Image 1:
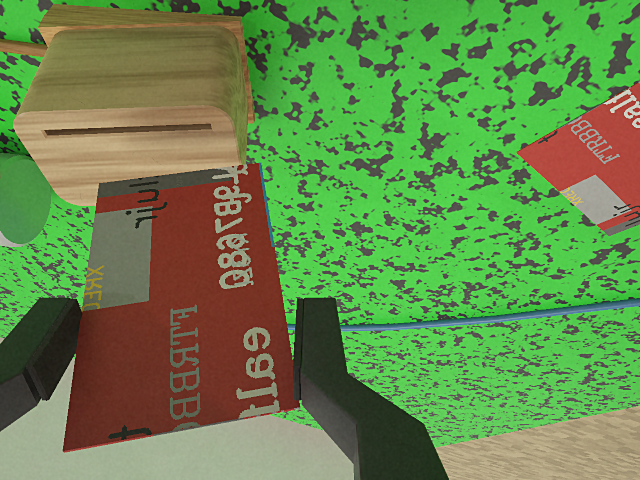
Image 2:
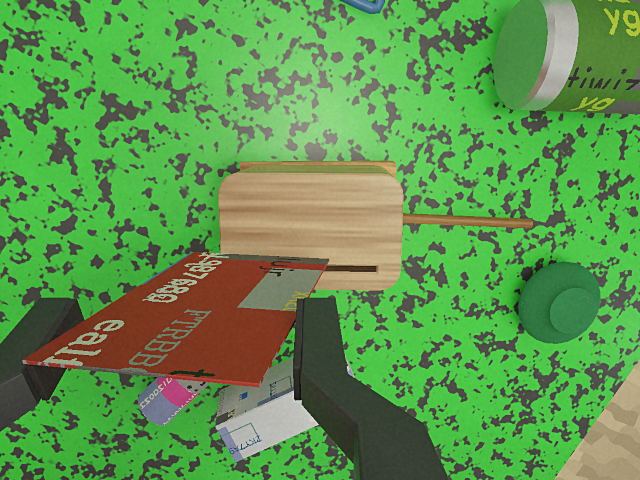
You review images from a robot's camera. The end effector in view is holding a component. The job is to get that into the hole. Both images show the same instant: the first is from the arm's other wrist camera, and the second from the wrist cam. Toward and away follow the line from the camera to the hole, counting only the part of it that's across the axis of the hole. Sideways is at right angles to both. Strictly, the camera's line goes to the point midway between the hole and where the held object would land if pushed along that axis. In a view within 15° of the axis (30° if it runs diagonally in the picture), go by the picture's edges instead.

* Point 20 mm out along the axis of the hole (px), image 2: (303, 283)
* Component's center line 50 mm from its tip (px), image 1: (183, 298)
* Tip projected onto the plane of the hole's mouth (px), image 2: (264, 248)
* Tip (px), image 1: (181, 173)
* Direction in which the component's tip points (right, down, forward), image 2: [0.18, -0.25, 0.95]
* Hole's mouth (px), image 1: (128, 131)
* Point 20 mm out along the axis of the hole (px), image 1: (117, 174)
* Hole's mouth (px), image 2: (307, 268)
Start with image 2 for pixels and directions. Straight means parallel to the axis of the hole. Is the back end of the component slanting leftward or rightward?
It slants leftward.
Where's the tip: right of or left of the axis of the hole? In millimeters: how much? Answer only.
Left, 19.2 mm
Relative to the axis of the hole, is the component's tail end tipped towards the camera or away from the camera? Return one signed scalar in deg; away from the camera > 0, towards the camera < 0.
5
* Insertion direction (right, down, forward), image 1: [-0.06, -0.81, 0.58]
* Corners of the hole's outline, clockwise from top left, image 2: (239, 264), (376, 266), (376, 272), (239, 270)
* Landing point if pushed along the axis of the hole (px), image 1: (185, 146)
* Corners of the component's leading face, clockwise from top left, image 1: (103, 182), (257, 162), (257, 164), (104, 184)
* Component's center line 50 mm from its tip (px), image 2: (204, 307)
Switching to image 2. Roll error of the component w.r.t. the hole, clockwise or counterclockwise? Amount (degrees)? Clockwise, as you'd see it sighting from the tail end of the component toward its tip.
0°
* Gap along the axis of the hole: 12.8 mm
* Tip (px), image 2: (258, 256)
